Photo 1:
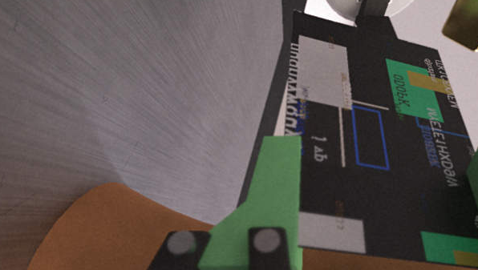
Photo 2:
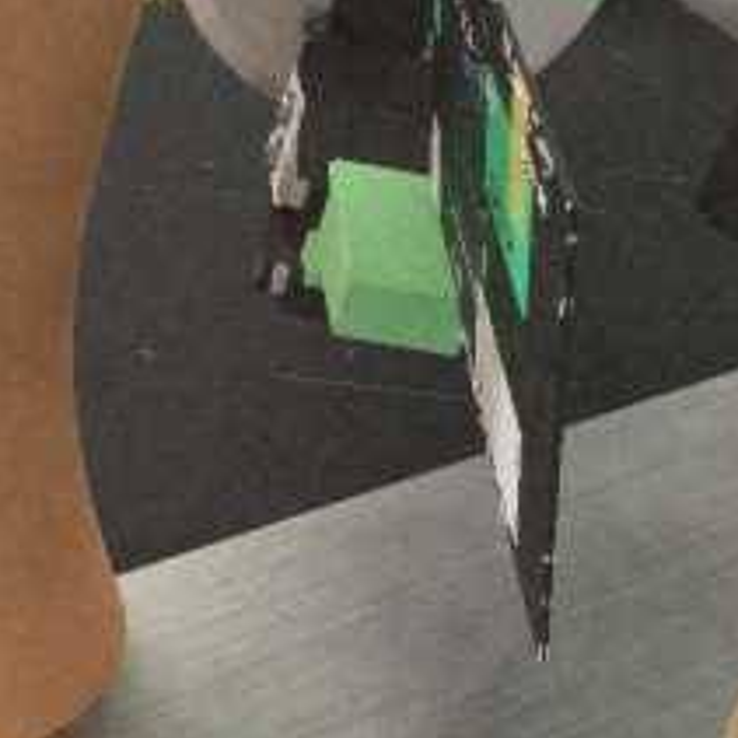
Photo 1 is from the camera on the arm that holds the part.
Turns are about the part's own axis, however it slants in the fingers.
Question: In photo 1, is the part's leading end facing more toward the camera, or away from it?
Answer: Away
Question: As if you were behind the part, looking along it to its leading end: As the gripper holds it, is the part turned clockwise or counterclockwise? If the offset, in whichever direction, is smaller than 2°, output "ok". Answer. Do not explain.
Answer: Clockwise
